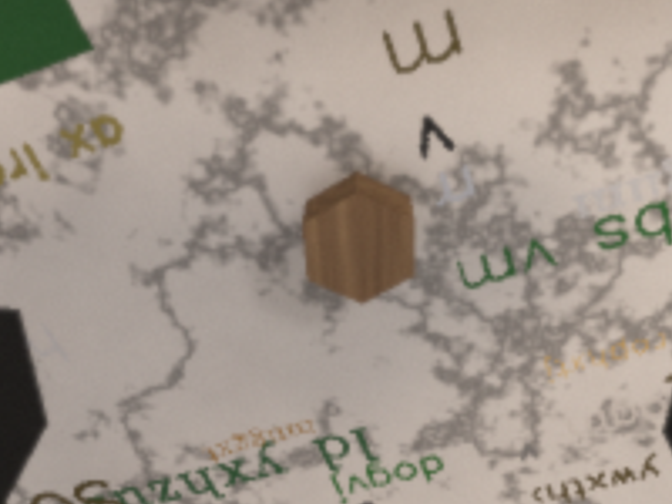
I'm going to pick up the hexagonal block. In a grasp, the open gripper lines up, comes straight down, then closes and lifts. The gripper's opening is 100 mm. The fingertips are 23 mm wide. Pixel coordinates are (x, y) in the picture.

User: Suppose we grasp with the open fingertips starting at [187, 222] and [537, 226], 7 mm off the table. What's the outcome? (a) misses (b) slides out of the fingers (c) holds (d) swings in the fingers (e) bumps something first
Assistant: c
